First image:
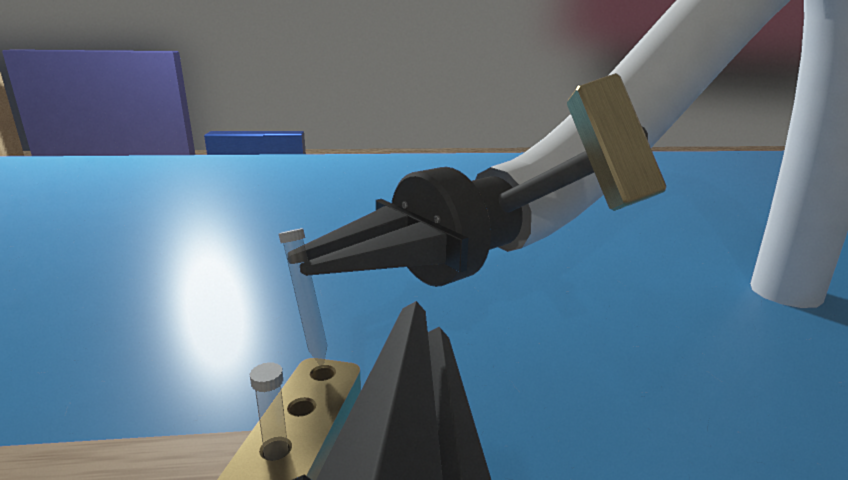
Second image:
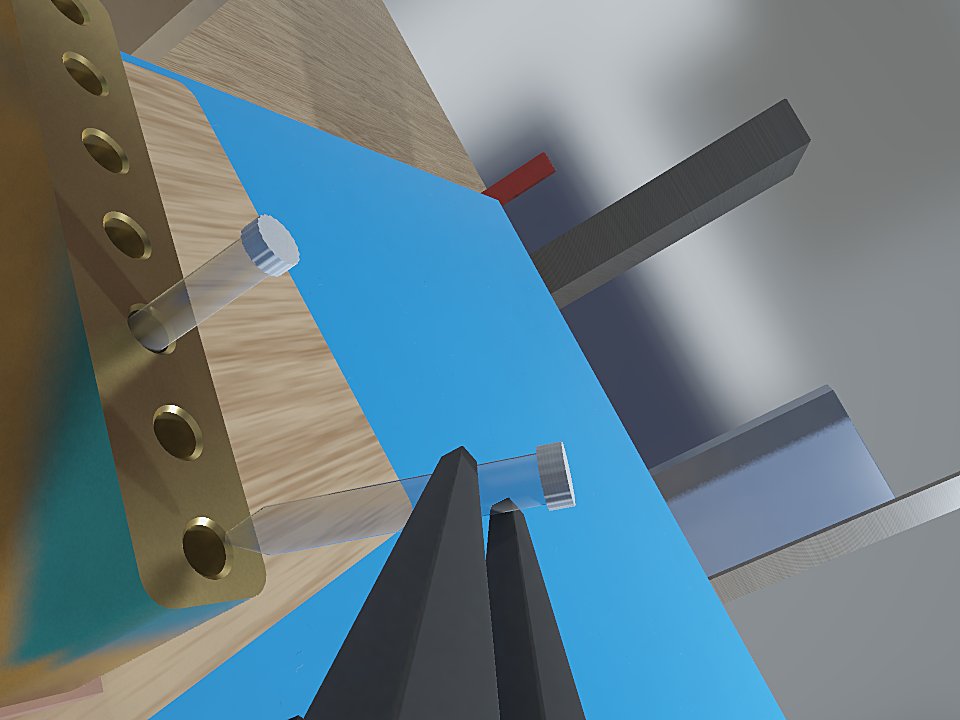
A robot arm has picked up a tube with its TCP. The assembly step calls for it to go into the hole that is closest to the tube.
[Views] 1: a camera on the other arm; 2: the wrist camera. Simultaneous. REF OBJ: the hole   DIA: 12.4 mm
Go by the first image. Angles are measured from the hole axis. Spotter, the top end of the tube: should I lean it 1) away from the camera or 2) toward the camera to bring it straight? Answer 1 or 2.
2
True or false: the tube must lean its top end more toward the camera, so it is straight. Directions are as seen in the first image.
True
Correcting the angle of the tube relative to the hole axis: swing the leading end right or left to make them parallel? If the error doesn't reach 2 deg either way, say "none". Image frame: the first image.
Left
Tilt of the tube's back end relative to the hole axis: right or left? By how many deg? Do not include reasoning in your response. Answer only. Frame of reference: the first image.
Left, 8 deg
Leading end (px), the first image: [321, 364]
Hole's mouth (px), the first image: [322, 372]
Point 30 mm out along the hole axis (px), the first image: [319, 327]
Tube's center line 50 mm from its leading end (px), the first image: [301, 279]
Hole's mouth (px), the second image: [208, 548]
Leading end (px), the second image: [227, 538]
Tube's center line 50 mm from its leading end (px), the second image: [442, 497]
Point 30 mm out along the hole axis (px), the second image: [309, 492]
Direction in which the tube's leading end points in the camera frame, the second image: [-0.97, 0.21, 0.14]
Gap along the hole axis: 5.6 mm
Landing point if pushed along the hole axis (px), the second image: [210, 548]
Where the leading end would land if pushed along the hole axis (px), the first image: [322, 372]
